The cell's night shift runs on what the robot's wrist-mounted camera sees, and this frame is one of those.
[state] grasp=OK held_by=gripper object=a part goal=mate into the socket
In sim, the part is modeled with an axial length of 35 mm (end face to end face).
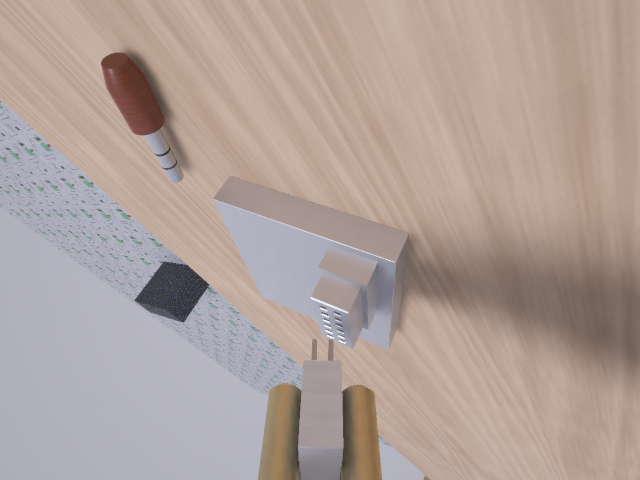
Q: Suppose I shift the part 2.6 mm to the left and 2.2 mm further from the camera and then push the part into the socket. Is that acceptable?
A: No. Tilt the part's rear end 20 degrees to the left and 26 degrees further from the camera, pivoting on its leading end. Roll it 2 degrees anticlockwise, as seen from its rear end. Then make that move, and guide it straight in.
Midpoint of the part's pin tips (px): (322, 365)
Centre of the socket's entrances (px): (333, 325)
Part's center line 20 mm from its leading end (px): (321, 422)
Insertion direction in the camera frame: [0.44, -0.77, 0.46]
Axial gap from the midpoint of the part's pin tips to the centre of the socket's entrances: 14.7 mm
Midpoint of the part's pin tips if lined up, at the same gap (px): (314, 363)
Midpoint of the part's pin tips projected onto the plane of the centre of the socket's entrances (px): (340, 327)
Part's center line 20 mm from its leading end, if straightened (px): (294, 423)
